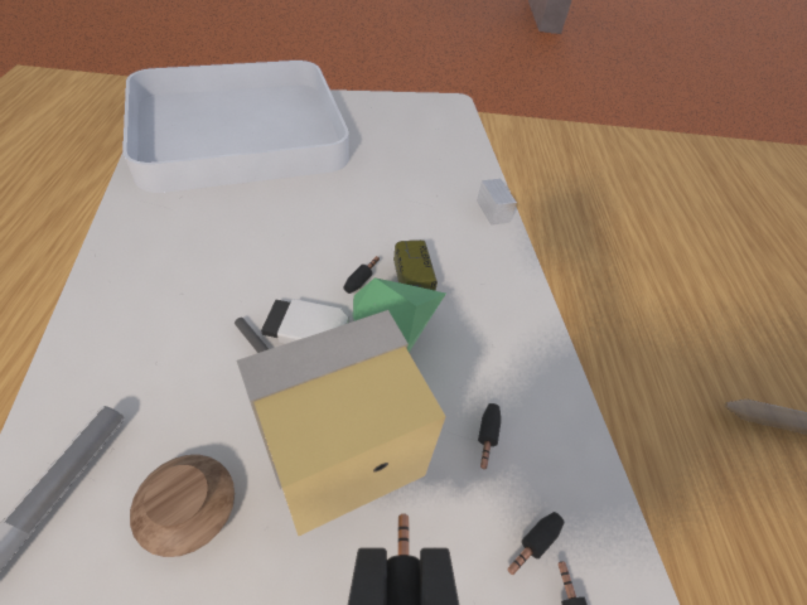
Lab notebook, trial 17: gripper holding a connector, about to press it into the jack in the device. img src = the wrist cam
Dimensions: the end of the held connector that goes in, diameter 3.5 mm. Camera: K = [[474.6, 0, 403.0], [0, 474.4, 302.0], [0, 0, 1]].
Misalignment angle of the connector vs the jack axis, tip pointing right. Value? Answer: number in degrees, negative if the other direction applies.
24
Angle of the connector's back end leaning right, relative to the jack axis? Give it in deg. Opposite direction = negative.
-24
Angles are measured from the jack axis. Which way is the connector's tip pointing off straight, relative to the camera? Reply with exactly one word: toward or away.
away
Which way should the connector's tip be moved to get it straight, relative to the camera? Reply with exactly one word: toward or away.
toward
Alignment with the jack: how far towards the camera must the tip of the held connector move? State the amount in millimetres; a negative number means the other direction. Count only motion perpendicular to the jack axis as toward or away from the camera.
-0.5
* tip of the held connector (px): (403, 515)
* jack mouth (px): (380, 467)
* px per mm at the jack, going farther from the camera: 0.9
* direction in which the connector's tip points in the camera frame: [0.00, -0.66, 0.75]
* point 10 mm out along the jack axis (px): (393, 494)
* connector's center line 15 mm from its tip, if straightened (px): (424, 561)
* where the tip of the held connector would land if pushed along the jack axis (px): (380, 466)
